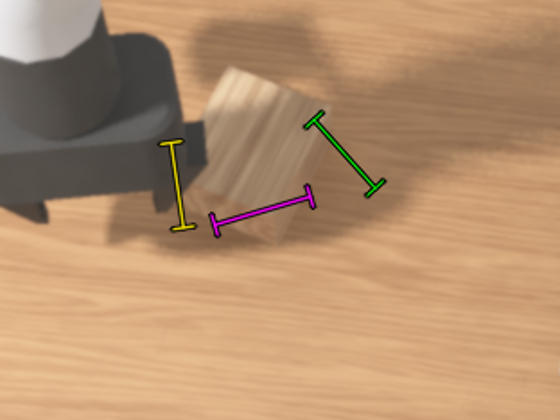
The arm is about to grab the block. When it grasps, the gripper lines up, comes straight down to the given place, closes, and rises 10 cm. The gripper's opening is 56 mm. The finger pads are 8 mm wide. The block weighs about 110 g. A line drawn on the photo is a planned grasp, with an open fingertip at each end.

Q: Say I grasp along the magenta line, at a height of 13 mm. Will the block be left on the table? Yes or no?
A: Yes
